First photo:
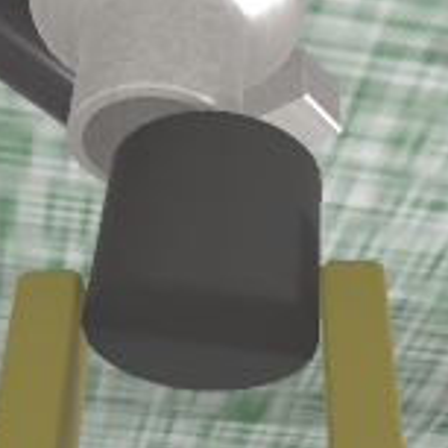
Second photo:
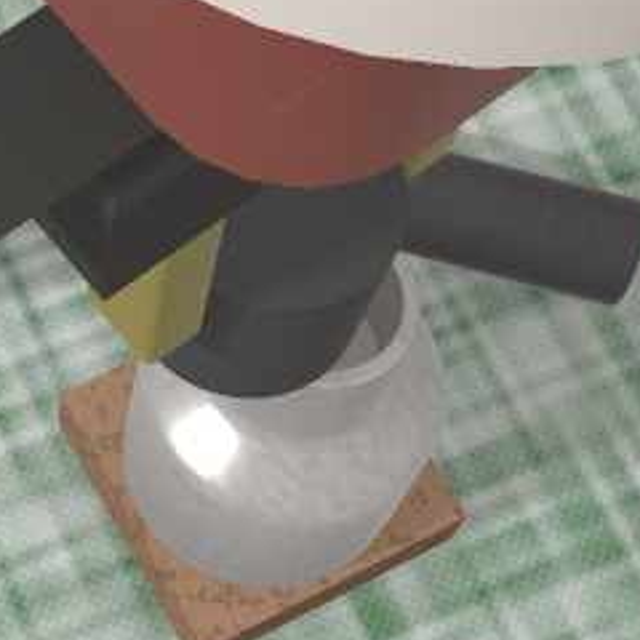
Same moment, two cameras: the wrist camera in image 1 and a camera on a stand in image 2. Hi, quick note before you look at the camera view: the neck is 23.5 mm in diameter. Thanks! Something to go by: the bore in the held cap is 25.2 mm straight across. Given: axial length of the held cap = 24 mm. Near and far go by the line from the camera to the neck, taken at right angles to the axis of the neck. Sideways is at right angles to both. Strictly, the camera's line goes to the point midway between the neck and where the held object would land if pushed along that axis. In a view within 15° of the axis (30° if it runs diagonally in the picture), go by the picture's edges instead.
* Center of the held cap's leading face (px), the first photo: x=216, y=178
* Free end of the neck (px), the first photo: x=154, y=144
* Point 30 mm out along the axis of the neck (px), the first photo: x=133, y=349
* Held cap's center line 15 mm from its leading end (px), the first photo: x=206, y=272
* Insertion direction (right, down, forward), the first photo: [0.00, -0.72, 0.70]
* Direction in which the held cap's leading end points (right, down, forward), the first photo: [0.05, -0.72, 0.70]
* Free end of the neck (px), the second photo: x=325, y=297
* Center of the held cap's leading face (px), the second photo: x=242, y=290
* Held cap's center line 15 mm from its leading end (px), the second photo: x=264, y=231
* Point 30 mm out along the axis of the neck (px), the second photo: x=374, y=177
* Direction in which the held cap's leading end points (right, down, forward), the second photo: [-0.05, 0.37, 0.93]
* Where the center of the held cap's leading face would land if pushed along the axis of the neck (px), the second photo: x=241, y=293
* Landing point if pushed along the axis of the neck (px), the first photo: x=216, y=174
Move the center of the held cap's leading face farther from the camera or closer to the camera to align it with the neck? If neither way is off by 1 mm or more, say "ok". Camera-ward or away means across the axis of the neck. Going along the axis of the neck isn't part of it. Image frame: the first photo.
Closer
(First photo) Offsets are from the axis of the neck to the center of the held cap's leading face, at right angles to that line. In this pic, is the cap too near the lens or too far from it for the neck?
Too far
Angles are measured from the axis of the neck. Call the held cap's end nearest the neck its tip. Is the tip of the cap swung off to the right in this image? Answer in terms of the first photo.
Yes.
